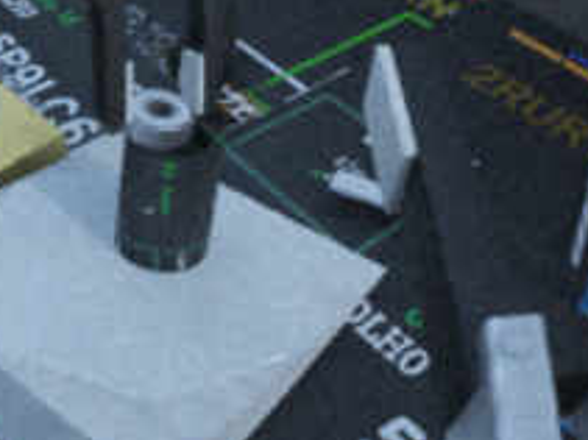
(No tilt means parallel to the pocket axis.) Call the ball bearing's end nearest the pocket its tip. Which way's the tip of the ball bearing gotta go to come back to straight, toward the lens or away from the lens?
Toward
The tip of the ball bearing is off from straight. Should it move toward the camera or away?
toward
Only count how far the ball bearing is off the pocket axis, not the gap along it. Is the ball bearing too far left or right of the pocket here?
left
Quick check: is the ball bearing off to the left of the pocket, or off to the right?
It's off to the left.
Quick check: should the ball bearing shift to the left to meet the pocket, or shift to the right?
It should shift to the right.
